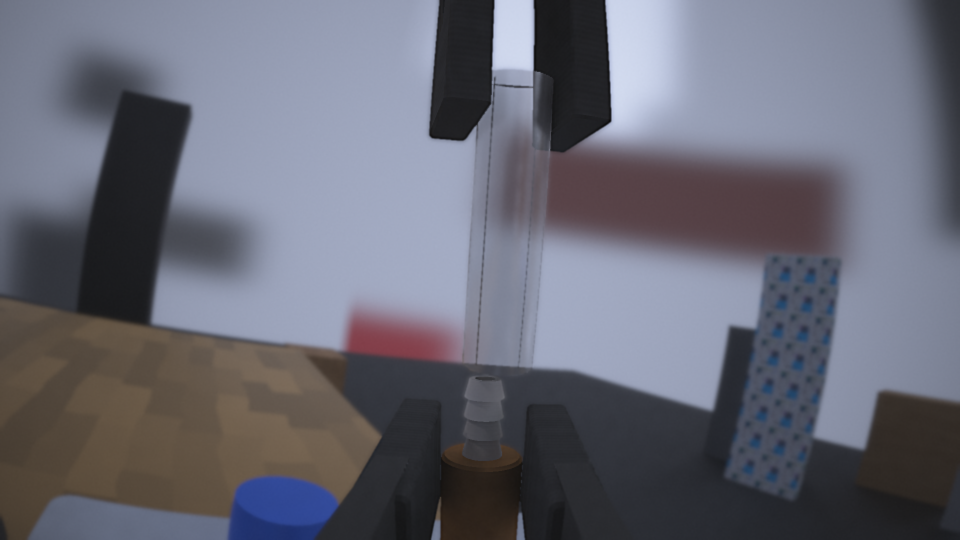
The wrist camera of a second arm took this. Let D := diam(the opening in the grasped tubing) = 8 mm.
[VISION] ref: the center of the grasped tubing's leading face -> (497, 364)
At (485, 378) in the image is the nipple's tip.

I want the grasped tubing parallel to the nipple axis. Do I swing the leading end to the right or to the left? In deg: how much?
right, 2°

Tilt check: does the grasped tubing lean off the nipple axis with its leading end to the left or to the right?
left

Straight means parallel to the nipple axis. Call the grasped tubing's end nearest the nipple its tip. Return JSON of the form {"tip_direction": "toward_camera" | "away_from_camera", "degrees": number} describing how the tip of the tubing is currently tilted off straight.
{"tip_direction": "away_from_camera", "degrees": 9}

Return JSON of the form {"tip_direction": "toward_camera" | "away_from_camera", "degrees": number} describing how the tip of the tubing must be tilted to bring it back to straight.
{"tip_direction": "toward_camera", "degrees": 9}

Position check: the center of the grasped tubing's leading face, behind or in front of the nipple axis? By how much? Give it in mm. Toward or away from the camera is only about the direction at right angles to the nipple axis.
behind, 0.5 mm

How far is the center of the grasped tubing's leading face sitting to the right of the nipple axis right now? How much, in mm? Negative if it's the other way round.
2.1

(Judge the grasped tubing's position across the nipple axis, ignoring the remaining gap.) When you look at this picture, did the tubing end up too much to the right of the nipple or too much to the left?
right
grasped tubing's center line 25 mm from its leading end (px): (507, 229)
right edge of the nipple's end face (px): (501, 379)
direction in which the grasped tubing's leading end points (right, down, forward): [-0.06, 0.99, 0.13]
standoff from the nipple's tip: 2.6 mm
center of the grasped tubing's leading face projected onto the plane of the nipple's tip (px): (496, 378)
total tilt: 10°
